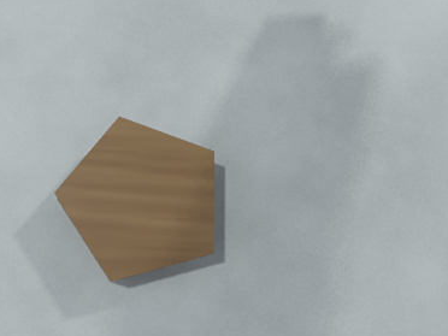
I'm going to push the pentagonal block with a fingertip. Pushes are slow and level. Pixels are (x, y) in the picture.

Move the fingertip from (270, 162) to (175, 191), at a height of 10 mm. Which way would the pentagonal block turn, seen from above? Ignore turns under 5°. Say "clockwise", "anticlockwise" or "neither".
neither
